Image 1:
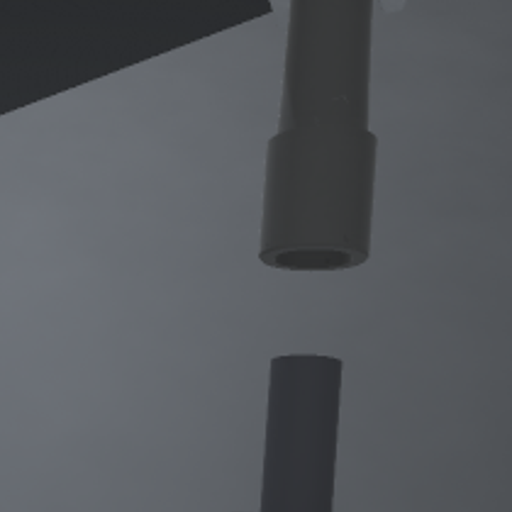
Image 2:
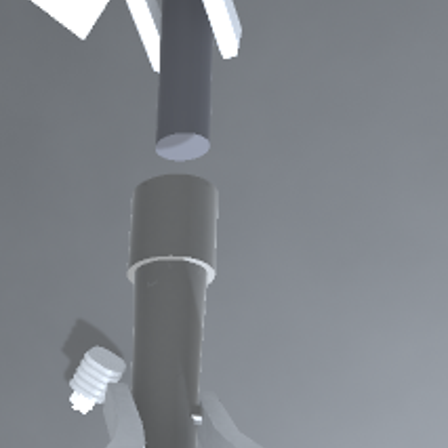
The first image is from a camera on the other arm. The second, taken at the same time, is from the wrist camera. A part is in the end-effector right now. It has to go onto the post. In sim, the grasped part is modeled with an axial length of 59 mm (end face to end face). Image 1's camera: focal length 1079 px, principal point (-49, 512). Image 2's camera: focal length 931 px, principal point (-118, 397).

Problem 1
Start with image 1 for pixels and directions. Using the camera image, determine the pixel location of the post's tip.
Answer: (306, 361)

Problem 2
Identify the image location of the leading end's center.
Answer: (313, 259)

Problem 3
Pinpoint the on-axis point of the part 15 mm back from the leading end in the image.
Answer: (321, 134)

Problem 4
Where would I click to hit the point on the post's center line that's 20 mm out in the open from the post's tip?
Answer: (317, 203)

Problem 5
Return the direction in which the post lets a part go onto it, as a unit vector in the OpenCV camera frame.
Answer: [-0.08, 1.00, -0.04]

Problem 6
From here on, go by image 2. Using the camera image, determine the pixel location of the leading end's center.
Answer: (174, 194)

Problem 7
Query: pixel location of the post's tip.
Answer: (182, 147)

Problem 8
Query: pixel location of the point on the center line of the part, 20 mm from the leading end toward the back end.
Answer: (168, 312)

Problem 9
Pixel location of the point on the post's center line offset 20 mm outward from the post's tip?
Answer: (177, 259)

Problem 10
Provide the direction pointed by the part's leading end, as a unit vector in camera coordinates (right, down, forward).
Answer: [0.14, -0.95, 0.29]

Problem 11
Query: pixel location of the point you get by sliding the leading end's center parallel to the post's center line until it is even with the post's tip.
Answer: (177, 129)

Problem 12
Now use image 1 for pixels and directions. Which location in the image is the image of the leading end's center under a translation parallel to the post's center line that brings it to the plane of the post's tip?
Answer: (306, 352)

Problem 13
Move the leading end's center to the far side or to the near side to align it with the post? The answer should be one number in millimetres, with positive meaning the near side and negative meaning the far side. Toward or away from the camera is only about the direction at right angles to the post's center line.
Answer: -5.4

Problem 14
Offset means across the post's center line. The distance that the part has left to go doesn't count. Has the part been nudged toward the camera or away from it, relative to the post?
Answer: Toward it

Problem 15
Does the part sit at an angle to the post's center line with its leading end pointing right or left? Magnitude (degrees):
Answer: 0°

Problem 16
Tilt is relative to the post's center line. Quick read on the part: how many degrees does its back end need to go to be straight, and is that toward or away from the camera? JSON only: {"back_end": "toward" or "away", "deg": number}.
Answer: {"back_end": "away", "deg": 2}

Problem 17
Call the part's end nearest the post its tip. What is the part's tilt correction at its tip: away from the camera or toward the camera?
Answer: The tip needs 2° toward the camera.

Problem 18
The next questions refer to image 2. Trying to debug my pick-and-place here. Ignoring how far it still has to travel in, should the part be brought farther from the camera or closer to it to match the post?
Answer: Farther

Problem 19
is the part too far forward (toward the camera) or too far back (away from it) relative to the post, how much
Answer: too far forward, 5.4 mm

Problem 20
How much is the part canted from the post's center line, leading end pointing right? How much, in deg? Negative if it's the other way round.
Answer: 0
